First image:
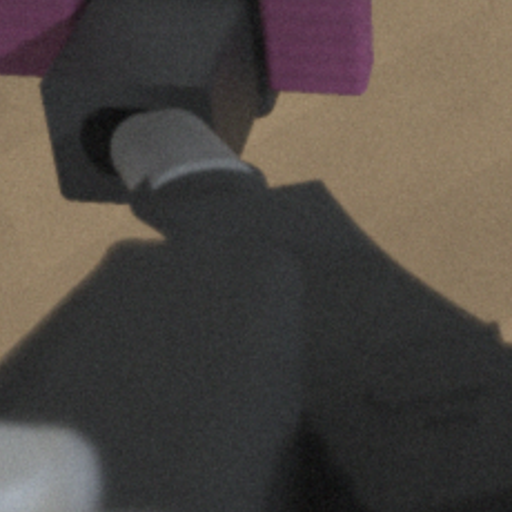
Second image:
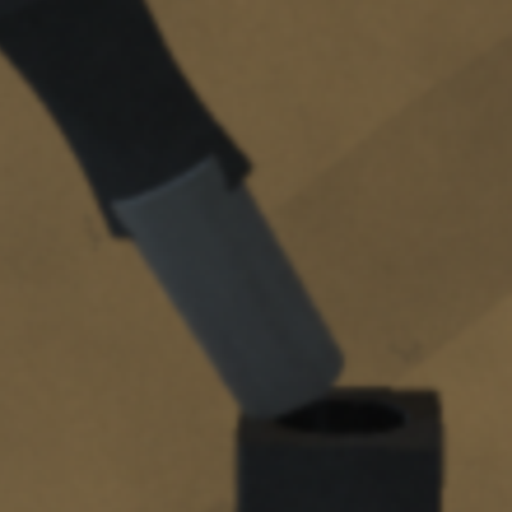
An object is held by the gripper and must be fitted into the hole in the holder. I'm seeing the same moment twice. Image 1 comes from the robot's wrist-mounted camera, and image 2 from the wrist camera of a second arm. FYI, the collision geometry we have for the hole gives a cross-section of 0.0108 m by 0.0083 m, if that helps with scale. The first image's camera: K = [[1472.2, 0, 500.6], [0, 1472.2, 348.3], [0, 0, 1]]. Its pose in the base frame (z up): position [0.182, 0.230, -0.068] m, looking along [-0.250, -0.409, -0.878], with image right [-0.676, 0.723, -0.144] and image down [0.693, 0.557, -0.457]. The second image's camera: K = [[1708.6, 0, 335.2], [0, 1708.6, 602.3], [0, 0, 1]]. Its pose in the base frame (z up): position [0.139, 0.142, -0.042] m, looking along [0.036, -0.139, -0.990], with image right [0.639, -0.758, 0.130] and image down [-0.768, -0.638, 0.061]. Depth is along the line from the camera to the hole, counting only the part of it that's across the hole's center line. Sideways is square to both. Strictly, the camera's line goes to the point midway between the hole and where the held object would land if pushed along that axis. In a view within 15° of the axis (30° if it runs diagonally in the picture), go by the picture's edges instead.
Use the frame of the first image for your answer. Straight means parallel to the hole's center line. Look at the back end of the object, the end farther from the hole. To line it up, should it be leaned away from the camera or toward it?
Away
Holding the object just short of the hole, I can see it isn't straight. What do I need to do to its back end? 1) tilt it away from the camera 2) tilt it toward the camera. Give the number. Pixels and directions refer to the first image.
1
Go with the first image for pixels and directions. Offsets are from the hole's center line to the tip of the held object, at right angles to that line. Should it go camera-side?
No.
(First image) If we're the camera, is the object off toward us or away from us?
toward us
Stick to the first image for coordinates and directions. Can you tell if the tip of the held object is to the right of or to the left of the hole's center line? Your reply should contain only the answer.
right
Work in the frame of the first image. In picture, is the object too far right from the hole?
Yes
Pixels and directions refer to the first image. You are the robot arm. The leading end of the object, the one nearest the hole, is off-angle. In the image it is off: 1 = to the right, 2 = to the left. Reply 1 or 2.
2
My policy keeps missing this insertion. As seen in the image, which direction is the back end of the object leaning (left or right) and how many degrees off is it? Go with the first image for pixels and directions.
Right, 14 degrees
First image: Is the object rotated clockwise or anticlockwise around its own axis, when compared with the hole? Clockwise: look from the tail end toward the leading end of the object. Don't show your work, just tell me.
anticlockwise
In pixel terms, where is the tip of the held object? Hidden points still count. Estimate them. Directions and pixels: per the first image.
(160, 146)
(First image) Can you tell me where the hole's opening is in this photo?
(133, 146)
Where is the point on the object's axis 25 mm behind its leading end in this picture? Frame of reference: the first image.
(214, 212)
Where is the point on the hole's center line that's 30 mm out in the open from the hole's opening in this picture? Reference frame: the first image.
(40, 337)
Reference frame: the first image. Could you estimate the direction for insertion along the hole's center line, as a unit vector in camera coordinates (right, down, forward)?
[0.07, -0.64, 0.77]
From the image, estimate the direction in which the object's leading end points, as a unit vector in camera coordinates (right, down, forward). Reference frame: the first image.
[-0.38, -0.33, 0.86]
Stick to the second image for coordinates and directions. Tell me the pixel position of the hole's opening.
(340, 415)
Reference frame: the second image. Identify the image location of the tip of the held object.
(293, 383)
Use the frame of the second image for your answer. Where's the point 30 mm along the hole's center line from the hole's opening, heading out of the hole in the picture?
(348, 36)
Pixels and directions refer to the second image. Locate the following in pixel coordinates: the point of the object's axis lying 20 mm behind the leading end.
(173, 186)
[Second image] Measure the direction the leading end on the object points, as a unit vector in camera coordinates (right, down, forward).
[0.42, 0.63, 0.65]
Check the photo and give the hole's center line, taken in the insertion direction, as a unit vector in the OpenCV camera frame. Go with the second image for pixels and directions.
[-0.02, 0.89, 0.45]
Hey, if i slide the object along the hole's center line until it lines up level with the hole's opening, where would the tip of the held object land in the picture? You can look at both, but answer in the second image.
(292, 424)
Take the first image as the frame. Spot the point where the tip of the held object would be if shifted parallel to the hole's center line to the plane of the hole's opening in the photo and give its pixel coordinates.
(168, 127)
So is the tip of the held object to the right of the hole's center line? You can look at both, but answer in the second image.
no
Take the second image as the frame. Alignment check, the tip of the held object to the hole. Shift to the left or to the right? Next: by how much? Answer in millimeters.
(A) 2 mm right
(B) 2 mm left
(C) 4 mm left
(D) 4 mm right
D
